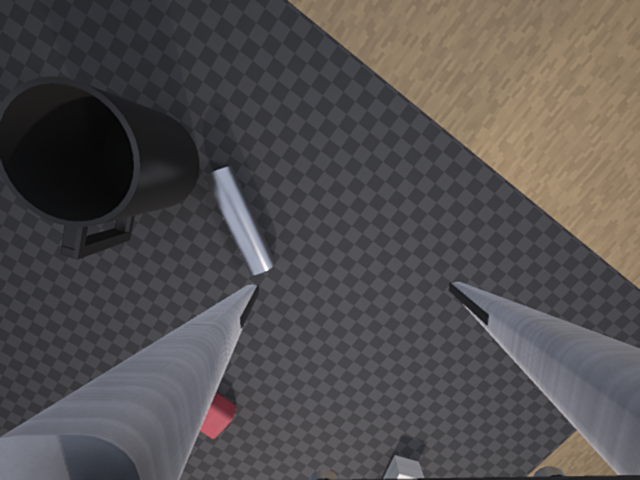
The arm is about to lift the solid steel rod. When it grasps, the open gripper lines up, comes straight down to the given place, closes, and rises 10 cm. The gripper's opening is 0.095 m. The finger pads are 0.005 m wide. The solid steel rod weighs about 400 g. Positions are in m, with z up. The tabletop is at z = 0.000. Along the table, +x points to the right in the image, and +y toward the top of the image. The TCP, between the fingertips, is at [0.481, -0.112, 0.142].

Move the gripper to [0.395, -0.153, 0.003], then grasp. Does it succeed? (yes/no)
no

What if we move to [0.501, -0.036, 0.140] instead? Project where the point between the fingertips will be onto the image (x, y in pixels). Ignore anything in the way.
[401, 126]

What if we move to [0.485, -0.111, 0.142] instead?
[360, 285]

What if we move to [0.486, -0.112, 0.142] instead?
[362, 288]

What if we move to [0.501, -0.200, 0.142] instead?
[384, 434]
